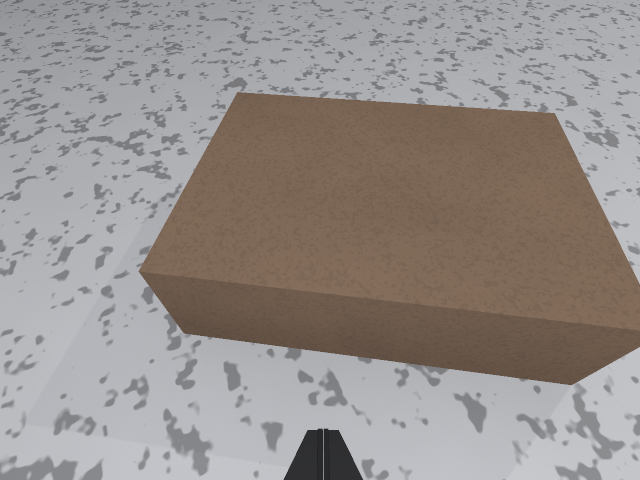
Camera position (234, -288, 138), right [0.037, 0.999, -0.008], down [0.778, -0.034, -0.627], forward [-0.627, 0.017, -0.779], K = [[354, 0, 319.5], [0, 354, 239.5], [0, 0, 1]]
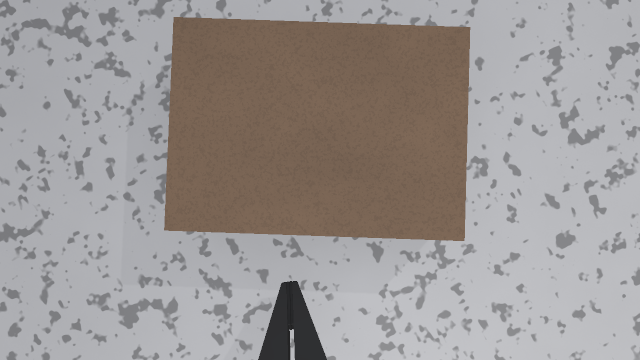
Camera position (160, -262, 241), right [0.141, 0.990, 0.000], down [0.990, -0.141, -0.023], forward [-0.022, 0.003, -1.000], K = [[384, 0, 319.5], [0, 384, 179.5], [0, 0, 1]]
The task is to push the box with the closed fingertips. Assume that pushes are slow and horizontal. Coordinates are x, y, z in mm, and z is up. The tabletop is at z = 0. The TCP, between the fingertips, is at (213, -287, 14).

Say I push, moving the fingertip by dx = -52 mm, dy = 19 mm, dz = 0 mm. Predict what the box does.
It slides along with almost no turn.

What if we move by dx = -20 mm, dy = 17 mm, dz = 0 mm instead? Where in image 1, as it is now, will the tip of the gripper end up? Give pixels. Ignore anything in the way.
(369, 370)
